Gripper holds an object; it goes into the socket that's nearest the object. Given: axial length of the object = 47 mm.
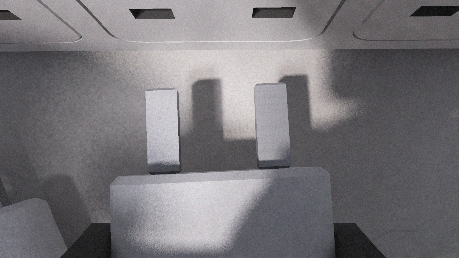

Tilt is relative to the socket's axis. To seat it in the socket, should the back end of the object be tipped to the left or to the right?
left

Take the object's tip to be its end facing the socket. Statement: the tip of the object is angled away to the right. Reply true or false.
false

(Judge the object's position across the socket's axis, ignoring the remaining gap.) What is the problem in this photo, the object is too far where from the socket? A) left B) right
B

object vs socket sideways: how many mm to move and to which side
0.6 mm, left

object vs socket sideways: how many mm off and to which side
0.6 mm, right

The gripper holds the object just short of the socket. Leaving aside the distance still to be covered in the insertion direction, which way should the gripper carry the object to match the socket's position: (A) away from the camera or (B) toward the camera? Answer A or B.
B

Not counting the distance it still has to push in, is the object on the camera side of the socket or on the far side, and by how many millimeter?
On the far side, 11.0 mm.

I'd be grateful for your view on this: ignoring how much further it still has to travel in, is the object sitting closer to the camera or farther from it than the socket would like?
farther
